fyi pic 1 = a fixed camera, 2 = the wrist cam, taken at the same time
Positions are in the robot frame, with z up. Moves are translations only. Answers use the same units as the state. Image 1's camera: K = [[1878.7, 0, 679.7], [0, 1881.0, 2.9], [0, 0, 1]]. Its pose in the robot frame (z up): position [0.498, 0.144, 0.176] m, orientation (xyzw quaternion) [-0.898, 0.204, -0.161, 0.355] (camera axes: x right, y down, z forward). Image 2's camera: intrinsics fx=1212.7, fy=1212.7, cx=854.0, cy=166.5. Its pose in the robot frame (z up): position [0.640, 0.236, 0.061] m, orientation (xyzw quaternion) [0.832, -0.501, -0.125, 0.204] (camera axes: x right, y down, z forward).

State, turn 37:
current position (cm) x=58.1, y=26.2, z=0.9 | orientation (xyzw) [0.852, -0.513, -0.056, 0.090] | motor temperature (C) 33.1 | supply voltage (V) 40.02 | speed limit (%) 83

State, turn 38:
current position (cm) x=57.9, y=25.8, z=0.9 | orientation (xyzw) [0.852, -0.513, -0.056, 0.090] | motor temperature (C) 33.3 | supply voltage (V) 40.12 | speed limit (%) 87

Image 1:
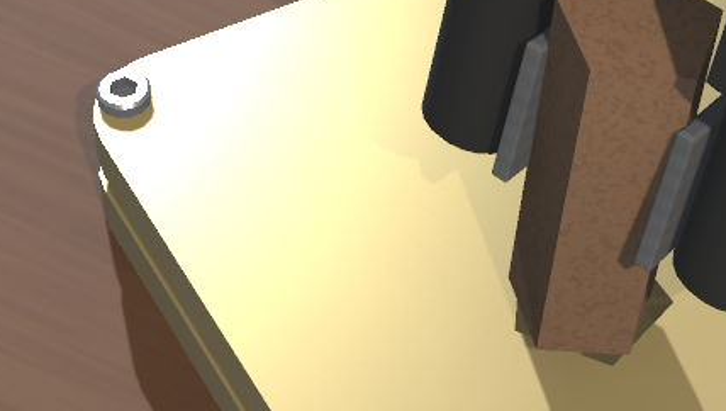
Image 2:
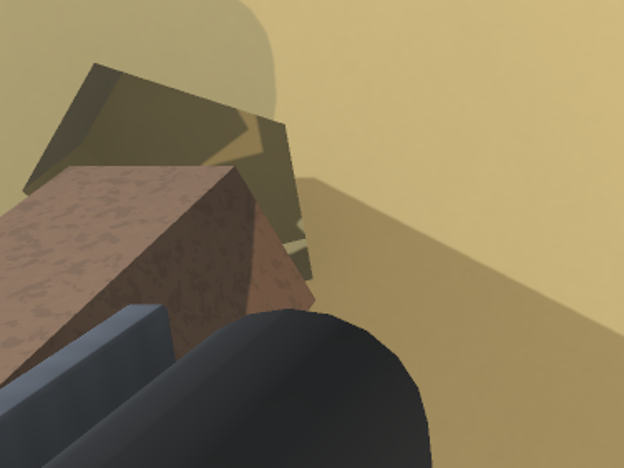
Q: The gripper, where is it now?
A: x=57.9, y=25.8, z=0.9
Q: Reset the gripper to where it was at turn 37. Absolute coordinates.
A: x=58.1, y=26.2, z=0.9
